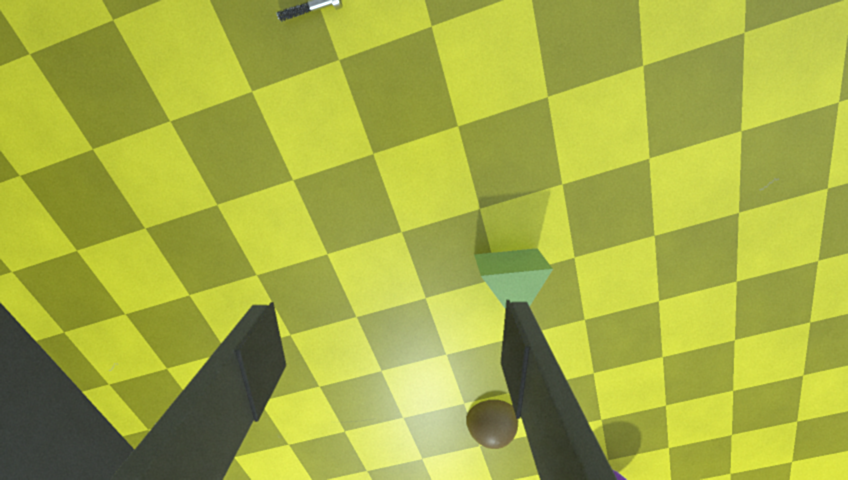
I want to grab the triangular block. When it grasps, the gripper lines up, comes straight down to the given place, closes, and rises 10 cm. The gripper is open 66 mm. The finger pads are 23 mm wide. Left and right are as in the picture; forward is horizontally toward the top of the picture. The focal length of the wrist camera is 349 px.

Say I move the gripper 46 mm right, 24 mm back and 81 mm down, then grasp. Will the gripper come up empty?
No

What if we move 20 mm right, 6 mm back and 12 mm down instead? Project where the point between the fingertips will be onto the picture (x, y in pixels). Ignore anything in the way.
(455, 326)

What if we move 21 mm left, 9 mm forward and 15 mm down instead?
(329, 282)
